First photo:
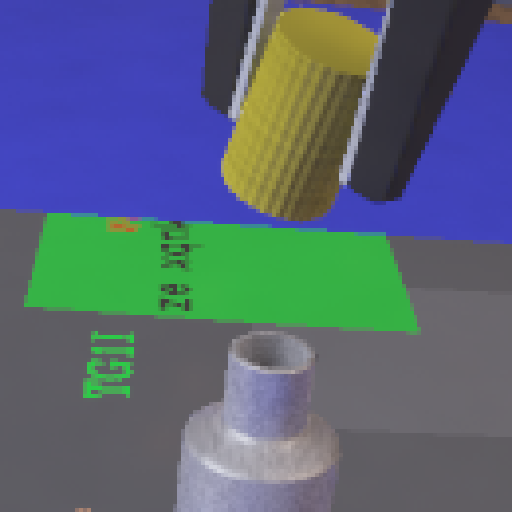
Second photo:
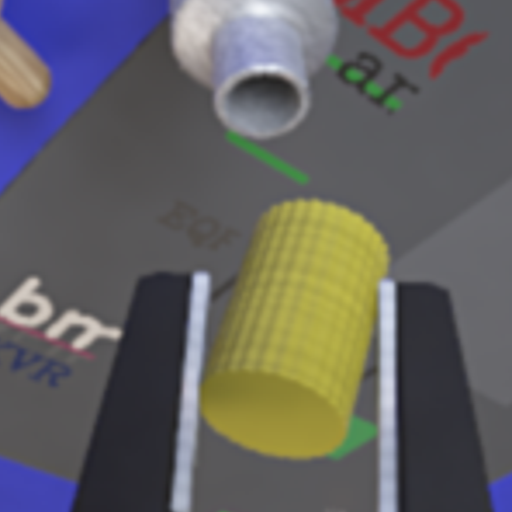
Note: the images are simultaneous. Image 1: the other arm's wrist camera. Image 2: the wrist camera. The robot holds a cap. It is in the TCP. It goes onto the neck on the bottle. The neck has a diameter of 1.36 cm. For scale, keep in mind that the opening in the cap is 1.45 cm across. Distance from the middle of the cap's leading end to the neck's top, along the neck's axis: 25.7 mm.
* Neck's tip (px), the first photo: [273, 351]
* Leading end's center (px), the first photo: [277, 183]
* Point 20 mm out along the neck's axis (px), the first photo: [287, 233]
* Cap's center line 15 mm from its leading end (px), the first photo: [311, 102]
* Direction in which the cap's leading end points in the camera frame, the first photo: [-0.28, 0.77, 0.57]
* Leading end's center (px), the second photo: [320, 249]
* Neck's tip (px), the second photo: [262, 104]
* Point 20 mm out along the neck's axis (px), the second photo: [274, 205]
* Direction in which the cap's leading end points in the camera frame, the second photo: [0.27, -0.78, 0.56]
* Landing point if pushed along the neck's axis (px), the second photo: [300, 116]
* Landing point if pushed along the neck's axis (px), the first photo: [260, 332]
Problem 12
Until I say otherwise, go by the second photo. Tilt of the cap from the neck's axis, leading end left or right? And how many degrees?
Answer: 19 degrees right
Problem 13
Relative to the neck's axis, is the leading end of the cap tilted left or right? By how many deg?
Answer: 19 degrees right
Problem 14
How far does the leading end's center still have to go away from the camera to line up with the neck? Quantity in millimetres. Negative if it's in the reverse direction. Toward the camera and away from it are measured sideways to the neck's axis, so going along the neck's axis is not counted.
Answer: -3.3
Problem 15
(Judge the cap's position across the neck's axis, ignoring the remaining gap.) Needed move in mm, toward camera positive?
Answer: 3.3 mm
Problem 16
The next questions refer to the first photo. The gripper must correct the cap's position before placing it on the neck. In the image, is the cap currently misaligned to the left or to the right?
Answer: To the left
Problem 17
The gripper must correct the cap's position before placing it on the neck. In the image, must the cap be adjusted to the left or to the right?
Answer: To the right
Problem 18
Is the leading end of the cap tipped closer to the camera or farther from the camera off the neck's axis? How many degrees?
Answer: 13 degrees farther
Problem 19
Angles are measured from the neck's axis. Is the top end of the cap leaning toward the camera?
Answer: Yes
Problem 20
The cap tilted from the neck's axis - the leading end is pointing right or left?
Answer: Left
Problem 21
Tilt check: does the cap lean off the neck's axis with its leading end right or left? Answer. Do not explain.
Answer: Left
